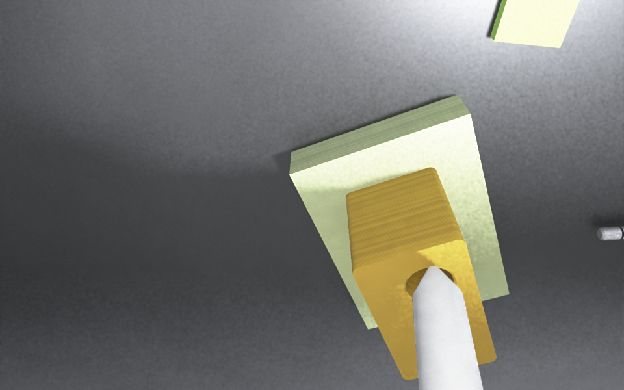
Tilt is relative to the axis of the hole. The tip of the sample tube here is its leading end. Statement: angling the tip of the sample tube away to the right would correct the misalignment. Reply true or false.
false

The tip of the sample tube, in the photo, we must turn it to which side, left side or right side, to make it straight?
left

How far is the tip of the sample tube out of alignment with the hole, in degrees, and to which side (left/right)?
5 degrees, right

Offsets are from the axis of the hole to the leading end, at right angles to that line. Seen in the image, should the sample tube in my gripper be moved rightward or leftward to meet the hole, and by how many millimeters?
Leftward, 2.6 mm

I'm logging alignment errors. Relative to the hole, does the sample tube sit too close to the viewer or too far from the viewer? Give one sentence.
It sits too close to the viewer.

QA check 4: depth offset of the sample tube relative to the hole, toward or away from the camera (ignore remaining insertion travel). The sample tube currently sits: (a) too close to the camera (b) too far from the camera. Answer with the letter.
a

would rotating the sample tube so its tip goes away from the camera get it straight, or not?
no
